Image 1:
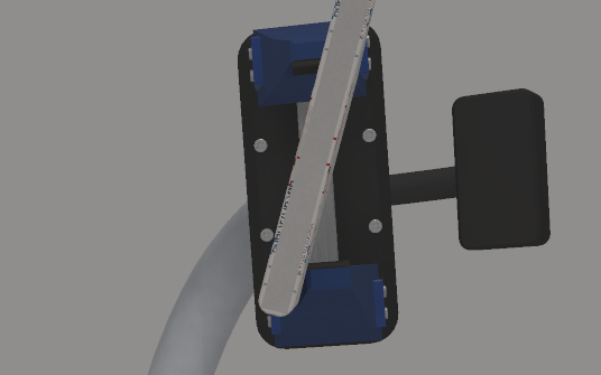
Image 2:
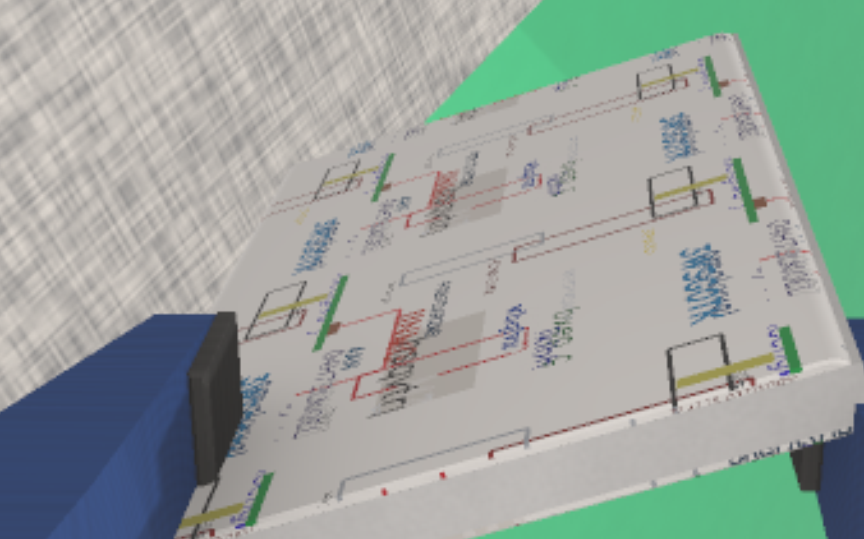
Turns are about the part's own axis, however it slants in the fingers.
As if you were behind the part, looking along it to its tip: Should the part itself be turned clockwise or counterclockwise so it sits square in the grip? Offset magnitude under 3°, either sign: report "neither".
Clockwise

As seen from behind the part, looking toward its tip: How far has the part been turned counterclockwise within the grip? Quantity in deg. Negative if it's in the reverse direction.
+18

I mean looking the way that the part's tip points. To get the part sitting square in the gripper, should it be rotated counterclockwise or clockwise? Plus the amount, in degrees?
18° clockwise

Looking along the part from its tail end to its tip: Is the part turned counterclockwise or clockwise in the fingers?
Counterclockwise
